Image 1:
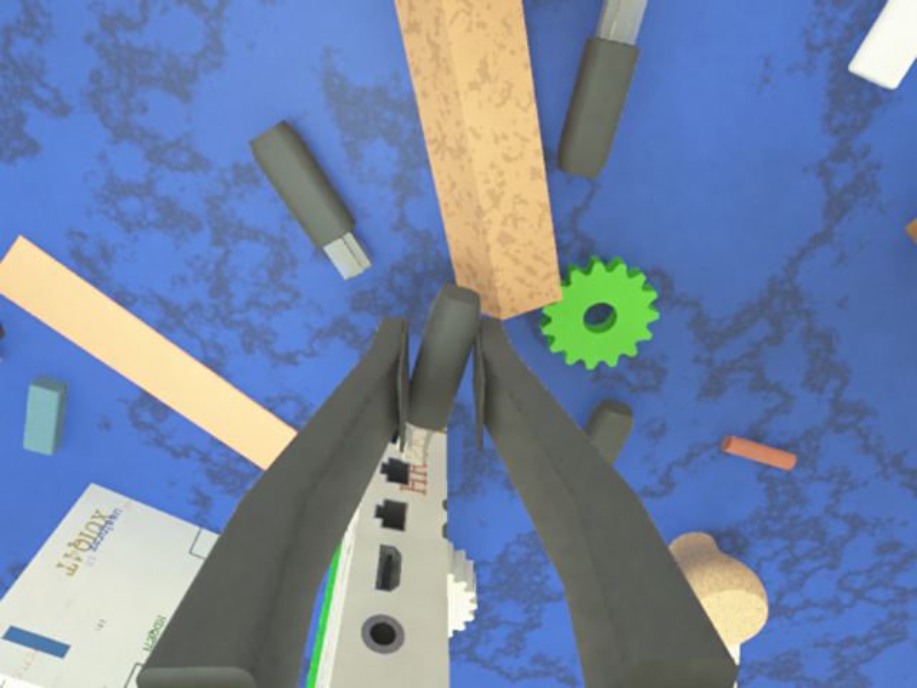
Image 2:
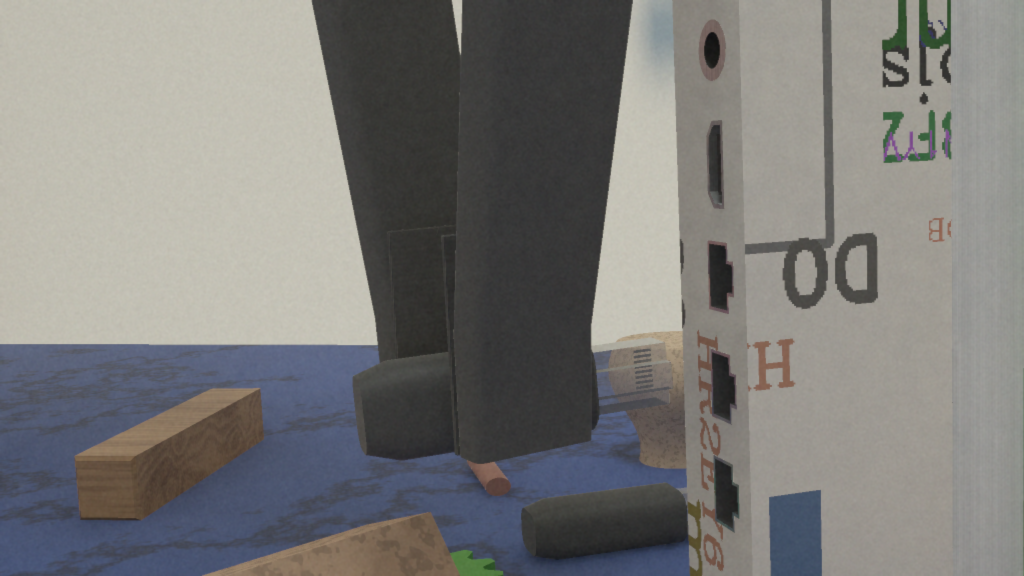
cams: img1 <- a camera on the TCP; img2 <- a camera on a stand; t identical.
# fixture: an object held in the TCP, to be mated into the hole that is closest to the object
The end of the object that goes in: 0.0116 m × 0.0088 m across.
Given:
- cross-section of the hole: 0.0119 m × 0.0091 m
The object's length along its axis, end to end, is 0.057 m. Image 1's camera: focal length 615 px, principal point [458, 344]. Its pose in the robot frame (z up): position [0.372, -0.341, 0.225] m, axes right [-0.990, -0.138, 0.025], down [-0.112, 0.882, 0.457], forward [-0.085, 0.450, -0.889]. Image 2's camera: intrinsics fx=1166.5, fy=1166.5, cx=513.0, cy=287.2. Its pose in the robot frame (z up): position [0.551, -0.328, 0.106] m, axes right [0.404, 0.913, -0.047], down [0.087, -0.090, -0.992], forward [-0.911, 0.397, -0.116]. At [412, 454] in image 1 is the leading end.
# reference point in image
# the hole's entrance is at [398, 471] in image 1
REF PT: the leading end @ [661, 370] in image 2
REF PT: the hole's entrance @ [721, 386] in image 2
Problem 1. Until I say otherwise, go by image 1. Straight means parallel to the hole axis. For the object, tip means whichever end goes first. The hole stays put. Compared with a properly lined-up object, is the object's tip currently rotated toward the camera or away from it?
The tip is rotated 2.6° toward the camera.
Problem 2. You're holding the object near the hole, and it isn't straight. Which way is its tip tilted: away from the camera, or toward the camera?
toward
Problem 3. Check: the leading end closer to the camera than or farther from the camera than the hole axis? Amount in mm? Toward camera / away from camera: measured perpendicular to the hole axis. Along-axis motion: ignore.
3.4 mm closer
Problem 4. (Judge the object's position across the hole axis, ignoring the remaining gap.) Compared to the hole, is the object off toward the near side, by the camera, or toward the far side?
Toward the near side, 3.4 mm.
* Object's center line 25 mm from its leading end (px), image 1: [432, 388]
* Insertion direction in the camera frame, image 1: [-0.26, 0.86, 0.44]
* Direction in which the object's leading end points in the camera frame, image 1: [-0.28, 0.88, 0.39]
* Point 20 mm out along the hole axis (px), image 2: [621, 397]
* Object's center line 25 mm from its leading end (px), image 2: [533, 389]
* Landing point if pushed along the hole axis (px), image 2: [714, 364]
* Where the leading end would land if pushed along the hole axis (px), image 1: [404, 480]
